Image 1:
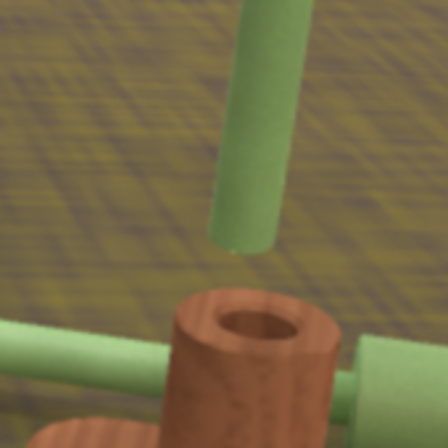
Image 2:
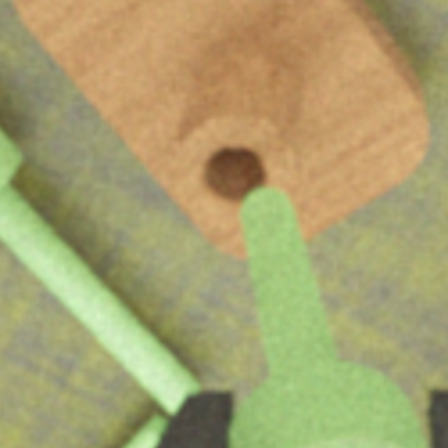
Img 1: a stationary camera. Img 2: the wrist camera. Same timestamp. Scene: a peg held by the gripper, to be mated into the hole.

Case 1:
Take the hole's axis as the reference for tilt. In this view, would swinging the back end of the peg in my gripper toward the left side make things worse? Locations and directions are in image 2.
No

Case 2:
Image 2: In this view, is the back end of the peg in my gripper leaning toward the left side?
No

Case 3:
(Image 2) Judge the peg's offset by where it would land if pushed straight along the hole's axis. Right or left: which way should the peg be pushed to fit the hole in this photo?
It should be pushed to the left.

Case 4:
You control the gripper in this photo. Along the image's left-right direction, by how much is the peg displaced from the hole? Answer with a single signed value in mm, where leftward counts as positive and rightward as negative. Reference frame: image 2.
-5.5 mm

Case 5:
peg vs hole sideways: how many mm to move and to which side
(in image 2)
5.5 mm, left

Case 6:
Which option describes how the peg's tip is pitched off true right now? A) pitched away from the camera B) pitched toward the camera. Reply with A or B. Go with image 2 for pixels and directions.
A

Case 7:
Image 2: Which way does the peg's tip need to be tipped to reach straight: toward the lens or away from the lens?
Toward the lens, by 7°.
